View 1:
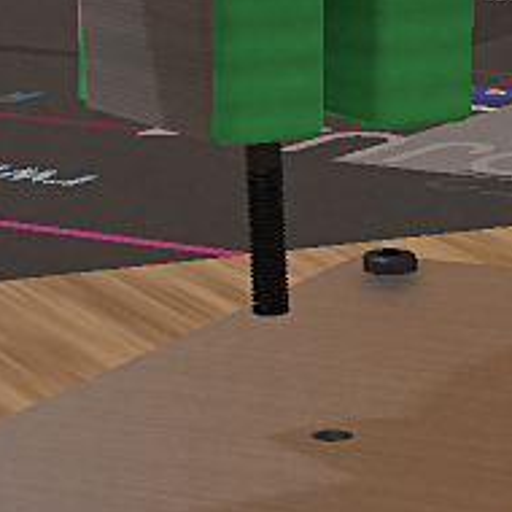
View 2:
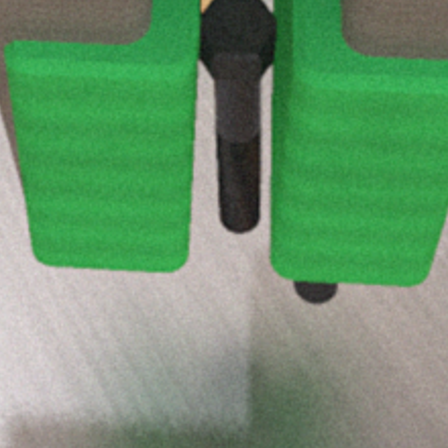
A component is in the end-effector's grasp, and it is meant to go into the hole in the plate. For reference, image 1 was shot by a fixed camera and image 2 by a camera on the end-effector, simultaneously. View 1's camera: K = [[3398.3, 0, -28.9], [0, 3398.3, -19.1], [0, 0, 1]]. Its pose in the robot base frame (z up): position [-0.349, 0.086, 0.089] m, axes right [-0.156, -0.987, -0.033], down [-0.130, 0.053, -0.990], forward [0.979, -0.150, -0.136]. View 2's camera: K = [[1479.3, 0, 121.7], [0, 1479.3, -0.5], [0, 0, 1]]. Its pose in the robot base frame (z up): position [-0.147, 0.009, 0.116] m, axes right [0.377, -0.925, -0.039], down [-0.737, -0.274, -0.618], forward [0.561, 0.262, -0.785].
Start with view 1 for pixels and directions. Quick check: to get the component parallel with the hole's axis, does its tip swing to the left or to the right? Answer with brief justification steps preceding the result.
Tip at (271, 312)
10 mm back along its center line: (264, 186)
If it were straight, that would be at (268, 186)
The difference has a component of 3.5 px to the left
At about 12.97 px/mm, that's 3.5 / 12.97 = 0.3 mm
Its upper end leans asin(0.3 / 10) = 2° that way, so its tip points to the right
So: Left
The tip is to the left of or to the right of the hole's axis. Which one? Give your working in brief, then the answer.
Tip at (271, 312), hole at (331, 435)
Gap along the axis ≈ 11.0 mm
Pushed straight in, it lands at (273, 449)
Its miss has a component of 58.3 px to the left
Scale that way ≈ 12.76 px/mm
Offset = 58.3 / 12.76 = 4.6 mm
So: Left
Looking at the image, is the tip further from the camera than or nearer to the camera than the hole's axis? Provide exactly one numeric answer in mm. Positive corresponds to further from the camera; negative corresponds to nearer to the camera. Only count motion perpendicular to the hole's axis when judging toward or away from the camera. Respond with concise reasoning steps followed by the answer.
View 1: tip at (271, 312), hole at (331, 435)
View 2: tip at (239, 216), hole at (315, 283)
Let g be the gap along the axis, d the offset away from view 1's camera, and s the offset to the right in view 1
s ≈ -4.6 mm
In view 1 it looks 9.5 mm out along the axis: 0.96 g + 0.27 d = 9.5
In view 2 it looks 3.7 mm out along the axis: 0.47 g + 0.8 d - 0.37 s = 3.7
Solving: g = 11.0 mm, d = -4.0 mm
So: -4.0
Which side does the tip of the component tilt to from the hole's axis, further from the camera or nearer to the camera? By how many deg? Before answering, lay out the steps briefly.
Tip at (271, 312)
10 mm back along its center line: (264, 186)
If it were straight, that would be at (268, 186)
The difference has a component of 0.4 px nearer to the camera
At about 2.56 px/mm, that's 0.4 / 2.56 = 0.2 mm
Its upper end leans asin(0.2 / 10) = 1° that way, so its tip points further from the camera
So: Further, 1°
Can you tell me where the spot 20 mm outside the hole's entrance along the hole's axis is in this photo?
(327, 187)
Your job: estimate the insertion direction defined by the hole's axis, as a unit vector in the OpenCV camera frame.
[0.03, 0.99, 0.14]
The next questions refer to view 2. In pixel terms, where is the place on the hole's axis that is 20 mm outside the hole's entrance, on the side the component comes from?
(335, 138)
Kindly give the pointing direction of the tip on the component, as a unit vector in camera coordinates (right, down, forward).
[0.07, 0.62, 0.78]
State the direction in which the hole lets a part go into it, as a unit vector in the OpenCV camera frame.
[0.04, 0.62, 0.79]
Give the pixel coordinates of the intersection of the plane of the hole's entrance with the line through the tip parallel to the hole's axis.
(236, 290)
